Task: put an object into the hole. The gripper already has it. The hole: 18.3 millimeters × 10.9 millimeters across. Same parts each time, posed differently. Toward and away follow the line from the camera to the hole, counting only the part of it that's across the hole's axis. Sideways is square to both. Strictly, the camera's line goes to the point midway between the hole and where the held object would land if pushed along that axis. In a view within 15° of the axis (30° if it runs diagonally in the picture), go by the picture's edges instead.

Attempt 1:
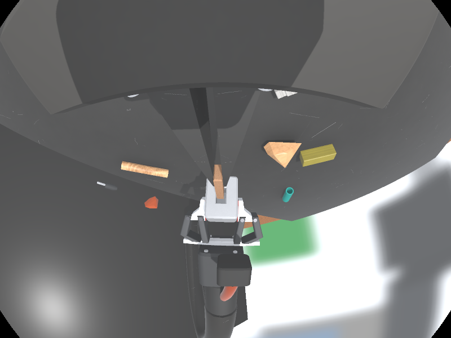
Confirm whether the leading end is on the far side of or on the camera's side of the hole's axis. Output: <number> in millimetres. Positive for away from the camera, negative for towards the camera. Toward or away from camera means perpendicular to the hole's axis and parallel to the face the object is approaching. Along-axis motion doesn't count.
0.0

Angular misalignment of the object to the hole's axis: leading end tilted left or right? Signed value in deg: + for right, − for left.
0

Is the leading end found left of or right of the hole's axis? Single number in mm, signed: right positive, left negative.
0.0

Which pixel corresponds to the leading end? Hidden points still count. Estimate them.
[220, 192]

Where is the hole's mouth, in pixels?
[221, 195]

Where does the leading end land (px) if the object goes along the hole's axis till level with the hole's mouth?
[221, 195]

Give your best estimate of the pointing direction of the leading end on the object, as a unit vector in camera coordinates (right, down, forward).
[0.01, 0.45, 0.89]

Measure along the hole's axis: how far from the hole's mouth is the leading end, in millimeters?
Hard to tell at this size: roughly 0 to 17 mm. A closer look would settle it.

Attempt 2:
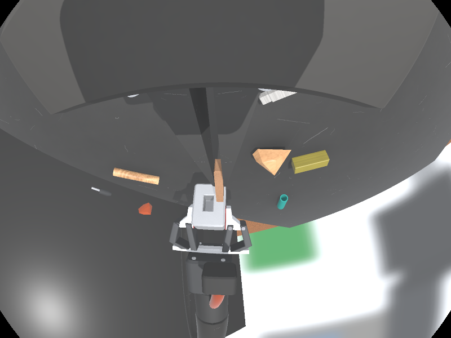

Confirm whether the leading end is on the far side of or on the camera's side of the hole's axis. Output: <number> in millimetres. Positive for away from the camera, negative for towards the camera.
0.5

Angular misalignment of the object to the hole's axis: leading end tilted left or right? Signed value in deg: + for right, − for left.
-3

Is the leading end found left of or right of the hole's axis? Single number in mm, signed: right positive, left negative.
14.2

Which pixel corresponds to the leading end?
[220, 196]

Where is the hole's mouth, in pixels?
[208, 202]

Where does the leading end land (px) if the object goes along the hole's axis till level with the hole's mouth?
[220, 199]

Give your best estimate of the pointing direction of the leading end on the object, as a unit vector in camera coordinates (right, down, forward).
[0.00, 0.64, 0.77]

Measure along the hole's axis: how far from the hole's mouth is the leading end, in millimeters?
Hard to tell at this size: roughly 0 to 19 mm. A closer look would settle it.

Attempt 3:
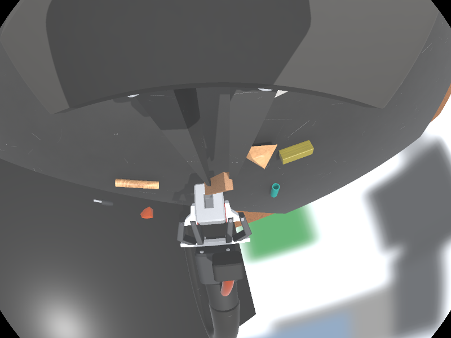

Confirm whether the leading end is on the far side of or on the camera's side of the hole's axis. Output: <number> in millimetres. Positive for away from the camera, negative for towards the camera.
3.6

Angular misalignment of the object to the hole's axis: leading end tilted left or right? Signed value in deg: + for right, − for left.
-20

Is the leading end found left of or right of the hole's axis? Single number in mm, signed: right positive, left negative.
3.9

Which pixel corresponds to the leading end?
[207, 188]

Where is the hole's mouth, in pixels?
[208, 200]

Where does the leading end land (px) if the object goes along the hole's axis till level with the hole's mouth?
[210, 196]

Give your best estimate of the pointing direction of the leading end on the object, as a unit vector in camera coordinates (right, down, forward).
[-0.44, 0.22, 0.87]

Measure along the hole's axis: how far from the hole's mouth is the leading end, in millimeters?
Hard to tell at this size: roughly 19 to 40 mm. A closer look would settle it.

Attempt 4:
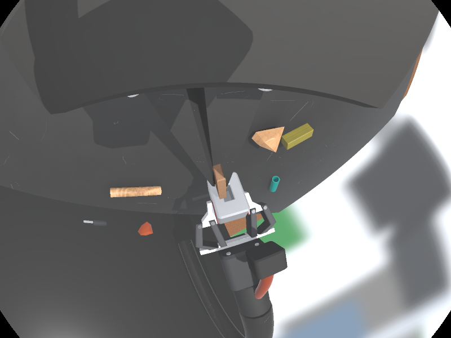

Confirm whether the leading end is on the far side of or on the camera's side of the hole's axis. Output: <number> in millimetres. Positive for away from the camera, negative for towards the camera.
-2.7

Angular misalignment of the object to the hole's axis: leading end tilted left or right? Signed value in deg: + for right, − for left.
3

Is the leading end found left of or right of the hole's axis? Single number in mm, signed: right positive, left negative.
-6.5

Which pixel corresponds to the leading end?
[221, 192]

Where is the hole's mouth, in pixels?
[227, 192]

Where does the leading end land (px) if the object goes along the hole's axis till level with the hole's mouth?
[221, 194]

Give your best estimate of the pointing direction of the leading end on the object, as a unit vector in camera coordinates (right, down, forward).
[0.01, 0.45, 0.89]

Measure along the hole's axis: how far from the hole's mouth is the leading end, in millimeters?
Hard to tell at this size: roughly 0 to 13 mm. A closer look would settle it.

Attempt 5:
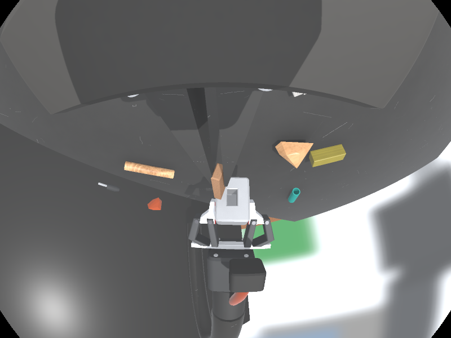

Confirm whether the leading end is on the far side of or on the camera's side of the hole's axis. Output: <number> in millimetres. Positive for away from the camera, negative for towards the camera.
4.4

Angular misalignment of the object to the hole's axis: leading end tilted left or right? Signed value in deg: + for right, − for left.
-1

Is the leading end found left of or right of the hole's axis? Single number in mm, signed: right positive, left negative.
-12.6

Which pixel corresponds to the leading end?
[220, 192]

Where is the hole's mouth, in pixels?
[232, 197]

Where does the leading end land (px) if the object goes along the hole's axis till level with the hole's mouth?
[220, 193]

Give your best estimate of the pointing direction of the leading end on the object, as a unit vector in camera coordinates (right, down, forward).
[0.00, 0.47, 0.88]

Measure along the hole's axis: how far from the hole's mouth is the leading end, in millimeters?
Hard to tell at this size: roughly 0 to 9 mm. A closer look would settle it.

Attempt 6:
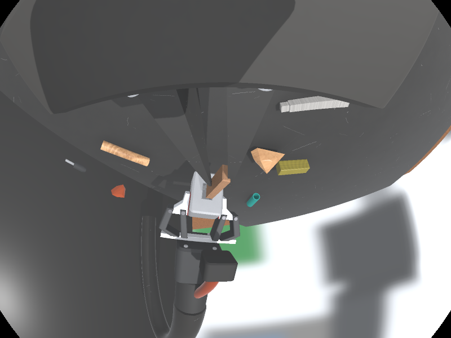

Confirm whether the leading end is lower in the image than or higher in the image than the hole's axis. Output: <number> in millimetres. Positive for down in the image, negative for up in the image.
4.8

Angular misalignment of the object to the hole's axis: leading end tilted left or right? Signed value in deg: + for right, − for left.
-4

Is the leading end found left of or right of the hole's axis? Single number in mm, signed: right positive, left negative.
-0.3

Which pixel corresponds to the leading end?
[209, 192]

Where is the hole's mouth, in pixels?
[207, 191]

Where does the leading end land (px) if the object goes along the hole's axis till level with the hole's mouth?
[207, 195]

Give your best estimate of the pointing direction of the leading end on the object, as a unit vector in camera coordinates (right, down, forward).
[-0.36, 0.43, 0.83]

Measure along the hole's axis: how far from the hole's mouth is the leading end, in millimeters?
Hard to tell at this size: roughly 0 to 19 mm. A closer look would settle it.

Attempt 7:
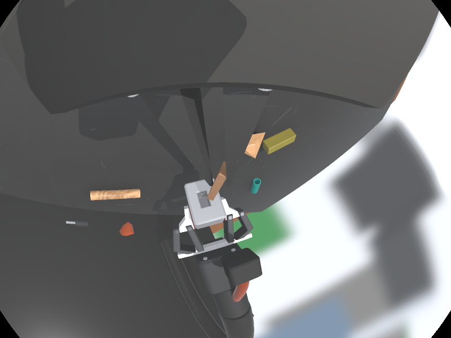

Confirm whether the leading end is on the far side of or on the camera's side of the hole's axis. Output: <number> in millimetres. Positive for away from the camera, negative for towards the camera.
2.7

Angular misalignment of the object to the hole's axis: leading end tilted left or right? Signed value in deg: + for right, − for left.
-9

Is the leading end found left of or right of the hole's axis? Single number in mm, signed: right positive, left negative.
8.1

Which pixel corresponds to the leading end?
[211, 194]

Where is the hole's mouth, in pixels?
[203, 198]

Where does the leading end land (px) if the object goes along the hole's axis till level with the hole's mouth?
[211, 197]

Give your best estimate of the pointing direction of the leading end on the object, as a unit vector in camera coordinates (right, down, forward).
[-0.28, 0.53, 0.80]

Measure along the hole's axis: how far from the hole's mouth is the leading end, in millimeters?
Hard to tell at this size: roughly 0 to 18 mm. A closer look would settle it.

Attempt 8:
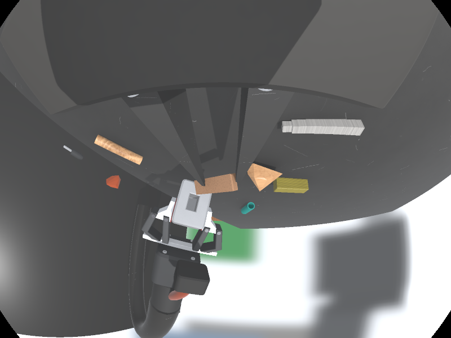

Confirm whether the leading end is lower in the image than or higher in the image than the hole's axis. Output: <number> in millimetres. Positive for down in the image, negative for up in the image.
-13.5

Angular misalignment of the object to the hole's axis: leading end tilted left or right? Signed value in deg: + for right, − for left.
-29

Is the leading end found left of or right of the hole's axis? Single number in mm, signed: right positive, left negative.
1.9

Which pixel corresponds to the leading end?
[197, 187]

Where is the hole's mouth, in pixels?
[192, 202]

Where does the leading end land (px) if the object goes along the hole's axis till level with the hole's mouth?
[195, 190]

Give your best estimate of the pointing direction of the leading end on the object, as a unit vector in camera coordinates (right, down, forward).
[-0.74, 0.17, 0.65]

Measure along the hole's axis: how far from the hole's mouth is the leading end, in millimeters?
Hard to tell from nearly end-on: roughly 2 to 21 mm. A look from the side would help.
